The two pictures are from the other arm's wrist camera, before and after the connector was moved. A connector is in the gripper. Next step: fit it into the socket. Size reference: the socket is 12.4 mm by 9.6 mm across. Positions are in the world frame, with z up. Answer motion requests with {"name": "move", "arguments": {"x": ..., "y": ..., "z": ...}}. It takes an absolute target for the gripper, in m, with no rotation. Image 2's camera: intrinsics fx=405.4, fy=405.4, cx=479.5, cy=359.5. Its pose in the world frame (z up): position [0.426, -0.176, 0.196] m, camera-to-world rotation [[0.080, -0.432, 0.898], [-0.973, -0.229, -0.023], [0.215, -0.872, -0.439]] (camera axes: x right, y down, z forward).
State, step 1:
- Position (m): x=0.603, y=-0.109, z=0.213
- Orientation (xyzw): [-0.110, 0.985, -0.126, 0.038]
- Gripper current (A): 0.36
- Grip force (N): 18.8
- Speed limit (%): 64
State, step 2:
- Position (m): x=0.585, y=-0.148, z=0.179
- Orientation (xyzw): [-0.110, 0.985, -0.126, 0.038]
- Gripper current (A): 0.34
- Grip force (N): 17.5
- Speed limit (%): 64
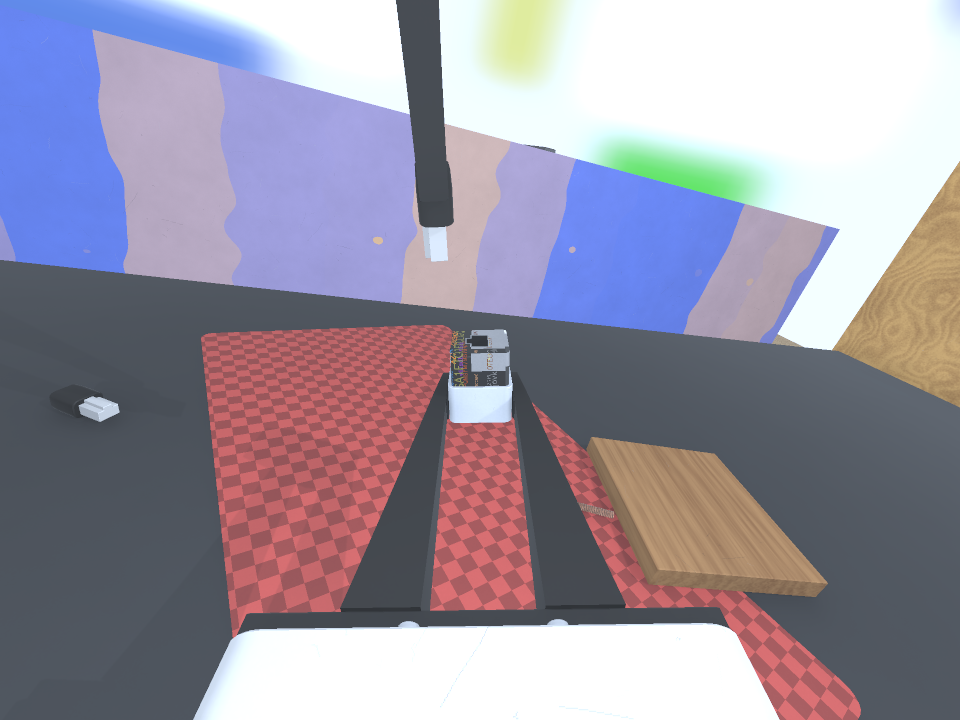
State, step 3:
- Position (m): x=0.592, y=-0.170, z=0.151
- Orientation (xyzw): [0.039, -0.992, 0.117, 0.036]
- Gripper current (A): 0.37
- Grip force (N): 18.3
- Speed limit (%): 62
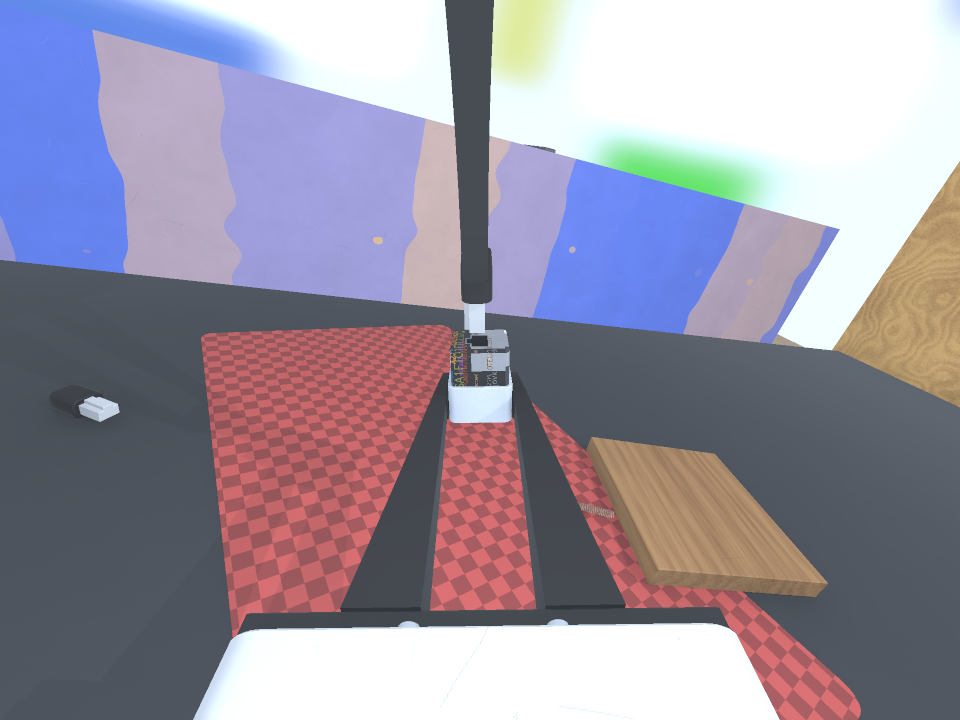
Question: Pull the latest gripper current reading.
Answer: 0.37 A
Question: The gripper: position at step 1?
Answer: x=0.603, y=-0.109, z=0.213
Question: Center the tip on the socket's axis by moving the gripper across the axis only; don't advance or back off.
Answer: {"name": "move", "arguments": {"x": 0.590, "y": -0.171, "z": 0.151}}
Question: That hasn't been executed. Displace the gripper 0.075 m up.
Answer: {"name": "move", "arguments": {"x": 0.592, "y": -0.170, "z": 0.226}}
